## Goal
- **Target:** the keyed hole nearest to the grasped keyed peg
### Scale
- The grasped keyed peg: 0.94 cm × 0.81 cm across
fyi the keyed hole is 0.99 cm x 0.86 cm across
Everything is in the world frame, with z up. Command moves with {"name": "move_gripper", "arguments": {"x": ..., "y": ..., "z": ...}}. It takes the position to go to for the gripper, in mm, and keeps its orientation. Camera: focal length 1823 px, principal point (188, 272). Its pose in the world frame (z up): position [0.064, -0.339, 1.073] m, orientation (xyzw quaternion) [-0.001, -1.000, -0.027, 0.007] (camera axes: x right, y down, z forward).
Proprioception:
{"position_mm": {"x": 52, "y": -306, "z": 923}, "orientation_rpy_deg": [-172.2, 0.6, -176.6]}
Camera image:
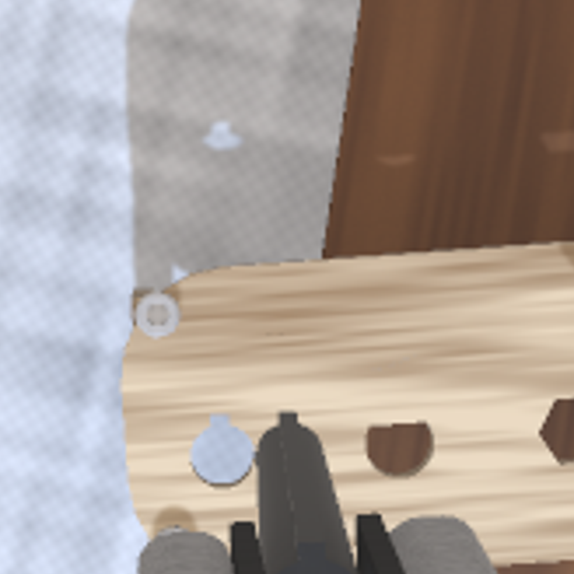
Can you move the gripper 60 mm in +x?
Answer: {"name": "move_gripper", "arguments": {"x": 112, "y": -306, "z": 923}}
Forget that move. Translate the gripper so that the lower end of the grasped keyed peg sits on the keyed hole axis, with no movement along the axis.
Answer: {"name": "move_gripper", "arguments": {"x": 59, "y": -302, "z": 923}}
